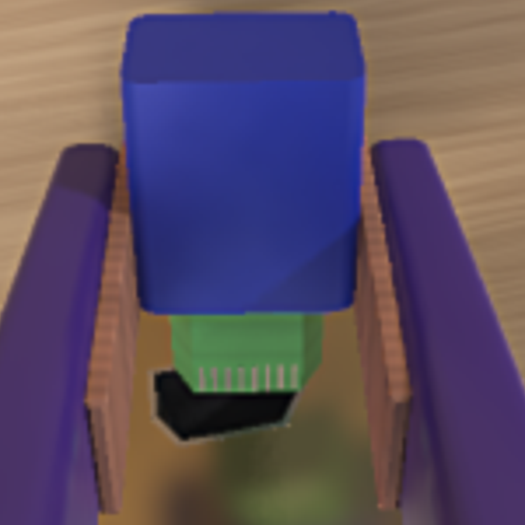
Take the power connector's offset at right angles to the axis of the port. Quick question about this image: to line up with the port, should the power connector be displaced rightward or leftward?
It should be displaced leftward.
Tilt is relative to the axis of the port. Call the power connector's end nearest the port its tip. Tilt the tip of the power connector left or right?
Right
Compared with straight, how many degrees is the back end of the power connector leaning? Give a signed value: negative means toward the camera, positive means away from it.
+3°
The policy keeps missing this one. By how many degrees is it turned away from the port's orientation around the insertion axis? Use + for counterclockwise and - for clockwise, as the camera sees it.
-5°
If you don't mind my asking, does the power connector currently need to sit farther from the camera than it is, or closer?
farther
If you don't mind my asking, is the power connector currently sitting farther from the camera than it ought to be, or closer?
closer
